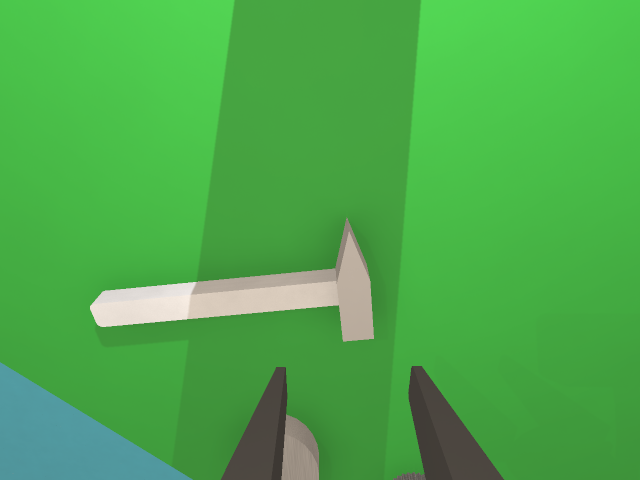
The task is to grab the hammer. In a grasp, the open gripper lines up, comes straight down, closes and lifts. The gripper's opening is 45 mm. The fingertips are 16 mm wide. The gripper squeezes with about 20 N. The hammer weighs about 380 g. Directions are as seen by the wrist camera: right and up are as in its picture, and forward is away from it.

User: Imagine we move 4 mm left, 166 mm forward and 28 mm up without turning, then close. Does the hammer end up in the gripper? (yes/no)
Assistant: no

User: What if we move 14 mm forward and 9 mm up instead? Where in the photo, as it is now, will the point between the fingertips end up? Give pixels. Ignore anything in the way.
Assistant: (346, 345)

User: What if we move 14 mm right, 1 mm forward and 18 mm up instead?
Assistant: (386, 329)

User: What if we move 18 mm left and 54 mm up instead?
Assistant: (299, 233)

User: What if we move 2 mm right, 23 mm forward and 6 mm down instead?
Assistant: (348, 376)

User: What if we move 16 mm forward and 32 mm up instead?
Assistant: (345, 288)

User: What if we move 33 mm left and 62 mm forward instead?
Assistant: (276, 339)

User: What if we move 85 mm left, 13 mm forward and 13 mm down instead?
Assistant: (132, 402)

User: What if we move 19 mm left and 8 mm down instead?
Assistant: (296, 402)
